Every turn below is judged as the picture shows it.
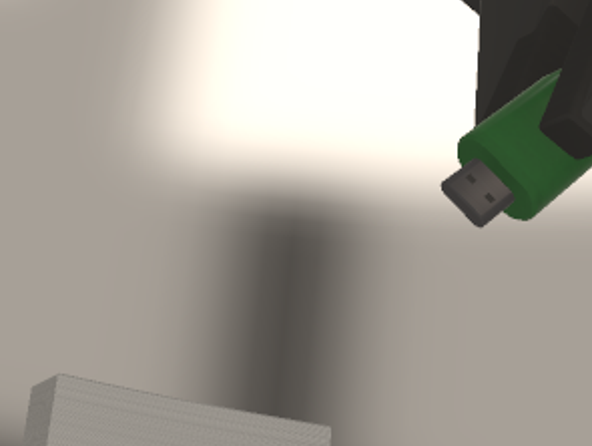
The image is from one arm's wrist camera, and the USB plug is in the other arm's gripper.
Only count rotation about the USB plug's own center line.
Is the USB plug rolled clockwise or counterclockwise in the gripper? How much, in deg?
counterclockwise, 22°
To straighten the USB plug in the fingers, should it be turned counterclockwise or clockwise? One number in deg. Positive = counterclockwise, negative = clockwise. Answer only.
-22
